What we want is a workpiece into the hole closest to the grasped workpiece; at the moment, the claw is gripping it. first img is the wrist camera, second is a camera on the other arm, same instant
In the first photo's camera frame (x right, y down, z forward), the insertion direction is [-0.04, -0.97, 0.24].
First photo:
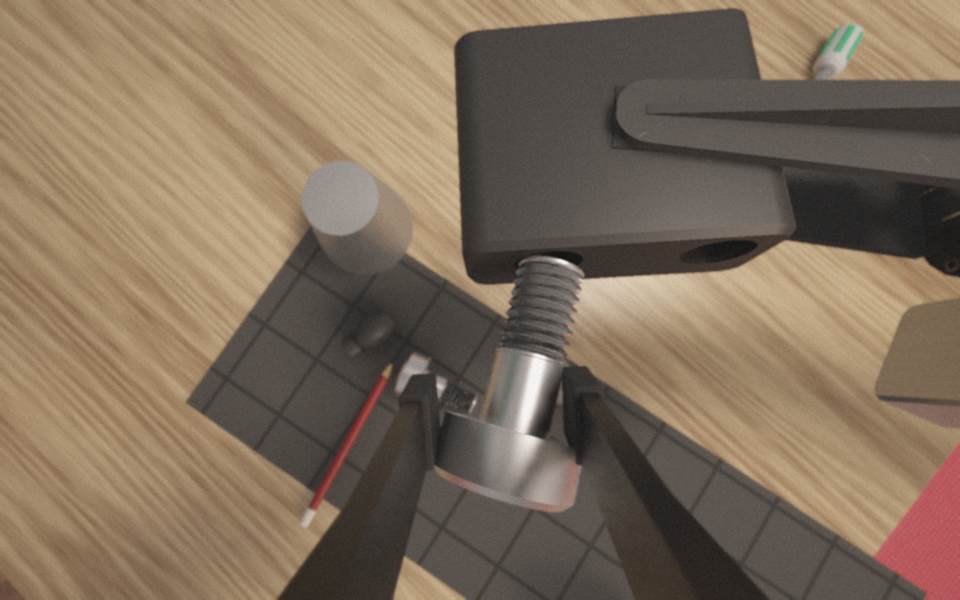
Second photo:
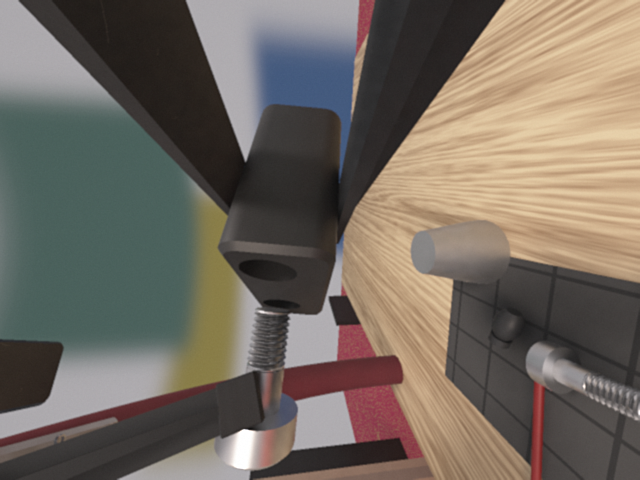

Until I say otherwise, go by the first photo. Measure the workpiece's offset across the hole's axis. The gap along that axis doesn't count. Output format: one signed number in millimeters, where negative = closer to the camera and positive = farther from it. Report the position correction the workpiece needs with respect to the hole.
4.0

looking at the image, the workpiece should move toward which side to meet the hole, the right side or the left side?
the left side

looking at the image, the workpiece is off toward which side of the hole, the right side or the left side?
the right side

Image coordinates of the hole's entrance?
[548, 262]

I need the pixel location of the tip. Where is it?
[551, 268]

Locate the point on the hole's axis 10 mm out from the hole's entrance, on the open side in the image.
[551, 294]

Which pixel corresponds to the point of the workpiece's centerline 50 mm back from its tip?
[510, 440]

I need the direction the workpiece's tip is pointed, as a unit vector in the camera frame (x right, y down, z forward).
[0.26, -0.94, 0.23]

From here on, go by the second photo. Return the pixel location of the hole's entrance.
[281, 304]

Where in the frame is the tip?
[273, 309]

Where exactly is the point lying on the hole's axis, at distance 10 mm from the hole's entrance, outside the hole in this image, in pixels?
[278, 323]

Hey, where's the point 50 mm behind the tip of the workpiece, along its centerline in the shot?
[259, 413]

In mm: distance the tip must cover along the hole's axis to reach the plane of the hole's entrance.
3.1 mm

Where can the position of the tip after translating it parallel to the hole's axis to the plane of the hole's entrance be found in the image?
[274, 303]

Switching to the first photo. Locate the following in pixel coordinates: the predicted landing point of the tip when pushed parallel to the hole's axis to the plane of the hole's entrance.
[550, 258]
